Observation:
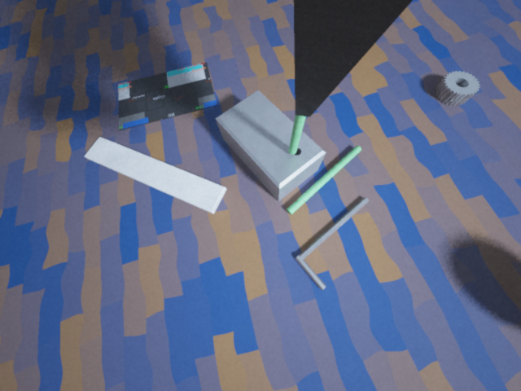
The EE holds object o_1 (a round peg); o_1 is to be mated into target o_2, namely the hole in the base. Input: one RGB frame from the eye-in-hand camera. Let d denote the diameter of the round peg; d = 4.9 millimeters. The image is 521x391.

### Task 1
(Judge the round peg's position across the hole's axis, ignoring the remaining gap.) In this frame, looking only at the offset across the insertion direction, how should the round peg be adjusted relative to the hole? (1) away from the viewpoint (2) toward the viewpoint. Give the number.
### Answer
1

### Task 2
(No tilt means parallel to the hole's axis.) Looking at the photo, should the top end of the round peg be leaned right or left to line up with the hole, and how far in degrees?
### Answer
Left, 2.1°

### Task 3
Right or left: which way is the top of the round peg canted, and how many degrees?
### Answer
Right, 2.1 degrees

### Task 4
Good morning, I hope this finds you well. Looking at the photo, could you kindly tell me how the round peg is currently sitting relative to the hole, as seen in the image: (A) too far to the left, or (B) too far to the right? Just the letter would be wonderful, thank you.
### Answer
A

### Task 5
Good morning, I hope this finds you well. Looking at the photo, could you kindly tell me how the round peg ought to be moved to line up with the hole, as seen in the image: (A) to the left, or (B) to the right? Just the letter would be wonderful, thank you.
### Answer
B

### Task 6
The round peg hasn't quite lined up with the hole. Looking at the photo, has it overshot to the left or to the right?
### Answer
It has overshot to the left.
